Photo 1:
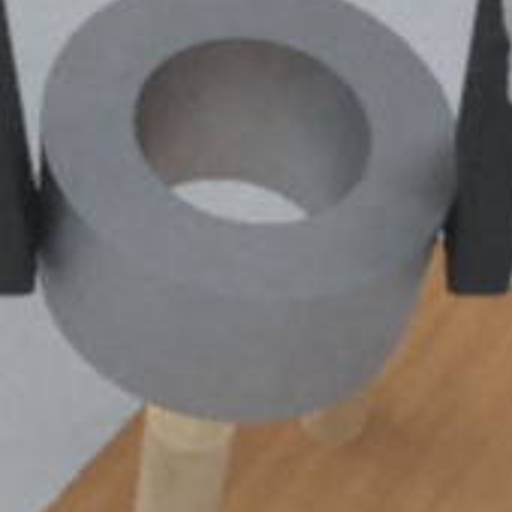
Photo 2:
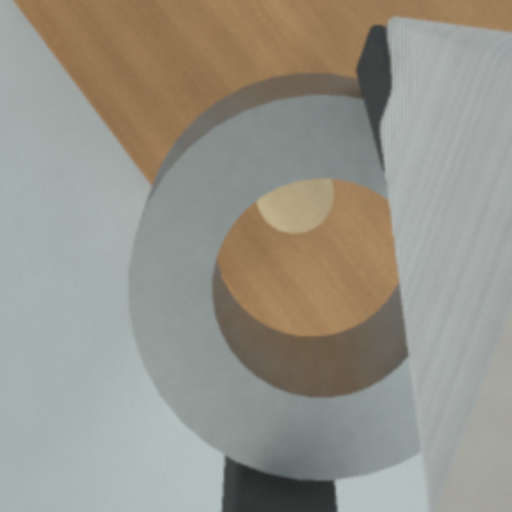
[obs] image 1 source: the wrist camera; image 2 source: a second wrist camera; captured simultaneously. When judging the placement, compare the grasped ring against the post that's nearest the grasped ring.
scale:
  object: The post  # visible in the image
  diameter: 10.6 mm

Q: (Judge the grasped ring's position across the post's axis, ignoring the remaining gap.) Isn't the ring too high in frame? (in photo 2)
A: Yes
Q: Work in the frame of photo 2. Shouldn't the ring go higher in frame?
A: No
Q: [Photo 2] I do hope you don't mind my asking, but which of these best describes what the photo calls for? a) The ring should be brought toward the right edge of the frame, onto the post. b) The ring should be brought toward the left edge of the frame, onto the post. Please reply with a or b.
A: b
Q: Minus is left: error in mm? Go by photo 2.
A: 0.7 mm
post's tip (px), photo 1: (191, 414)
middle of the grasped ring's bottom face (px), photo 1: (227, 264)
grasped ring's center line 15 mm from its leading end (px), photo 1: (246, 165)
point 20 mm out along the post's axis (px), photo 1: (207, 313)
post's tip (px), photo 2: (294, 194)
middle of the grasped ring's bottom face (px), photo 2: (312, 241)
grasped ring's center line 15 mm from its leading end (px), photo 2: (319, 275)
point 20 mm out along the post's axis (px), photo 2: (302, 230)
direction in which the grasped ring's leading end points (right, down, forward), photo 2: [-0.02, -0.03, 1.00]
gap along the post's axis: 29.1 mm
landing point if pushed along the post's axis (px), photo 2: (299, 187)
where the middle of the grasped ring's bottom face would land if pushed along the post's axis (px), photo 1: (201, 417)
